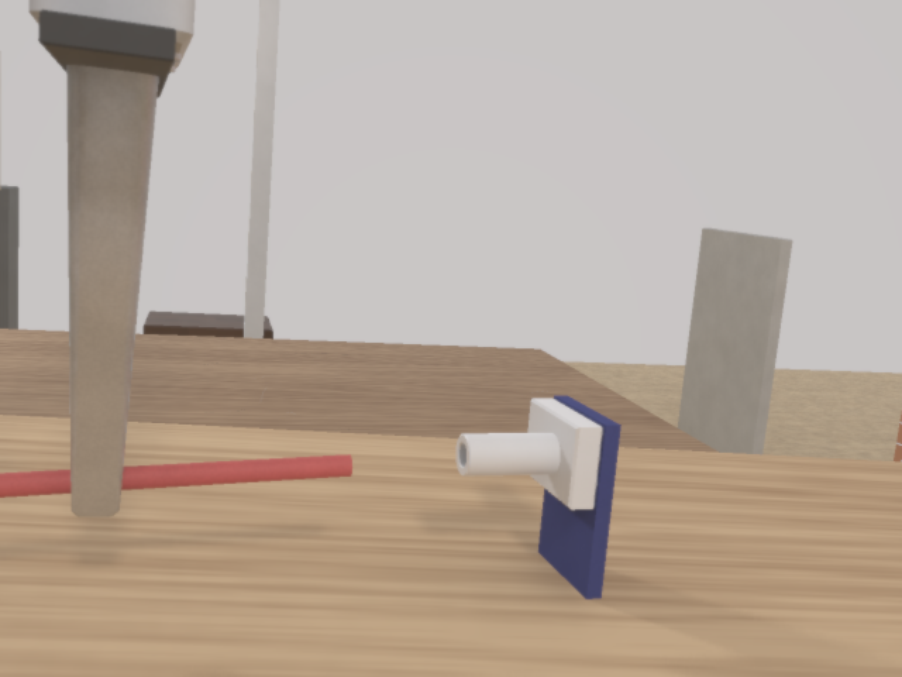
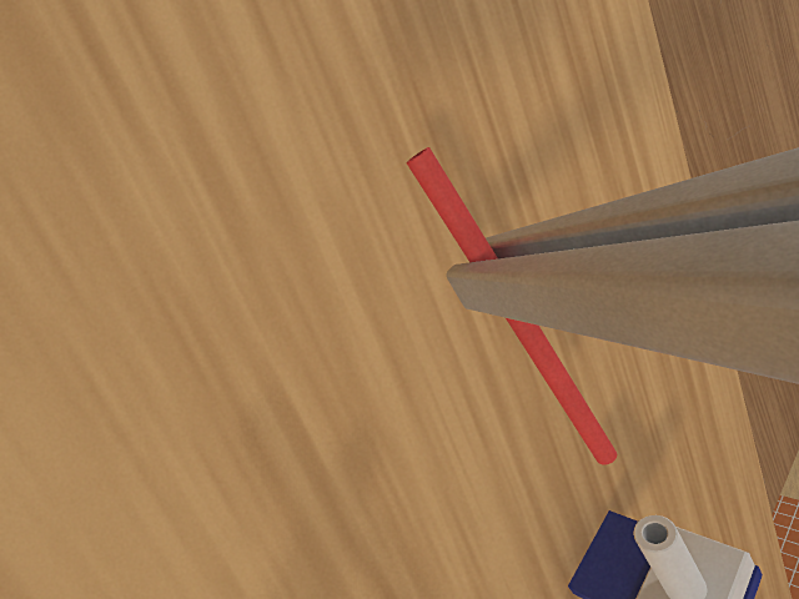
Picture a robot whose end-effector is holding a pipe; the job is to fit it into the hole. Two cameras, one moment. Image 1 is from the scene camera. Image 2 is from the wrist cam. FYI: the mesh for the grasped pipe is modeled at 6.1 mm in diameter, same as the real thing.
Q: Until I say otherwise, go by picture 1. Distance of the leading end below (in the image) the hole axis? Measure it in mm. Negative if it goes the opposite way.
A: 2

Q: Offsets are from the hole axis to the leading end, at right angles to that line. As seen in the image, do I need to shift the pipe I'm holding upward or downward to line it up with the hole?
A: upward

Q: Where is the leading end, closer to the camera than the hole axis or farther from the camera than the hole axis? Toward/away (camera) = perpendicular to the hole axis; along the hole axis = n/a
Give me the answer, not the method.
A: Farther

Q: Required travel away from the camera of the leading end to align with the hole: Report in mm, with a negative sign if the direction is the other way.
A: -1

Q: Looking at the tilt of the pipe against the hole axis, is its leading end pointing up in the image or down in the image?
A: Up

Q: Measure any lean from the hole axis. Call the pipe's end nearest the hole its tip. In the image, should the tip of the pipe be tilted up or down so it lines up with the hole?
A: down

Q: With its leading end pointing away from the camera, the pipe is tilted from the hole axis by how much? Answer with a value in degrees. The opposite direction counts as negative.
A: 0
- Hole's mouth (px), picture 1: (462, 455)
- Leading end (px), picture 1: (350, 465)
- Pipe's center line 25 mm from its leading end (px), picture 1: (260, 470)
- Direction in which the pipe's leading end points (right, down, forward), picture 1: [0.94, -0.01, 0.34]
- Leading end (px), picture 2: (606, 456)
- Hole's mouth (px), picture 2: (654, 532)
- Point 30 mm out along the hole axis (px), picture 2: (618, 467)
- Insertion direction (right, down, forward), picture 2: [0.53, 0.78, 0.34]
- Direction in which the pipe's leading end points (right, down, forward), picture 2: [0.55, 0.77, 0.32]
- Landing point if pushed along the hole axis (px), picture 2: (646, 527)
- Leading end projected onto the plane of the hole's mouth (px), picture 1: (460, 463)
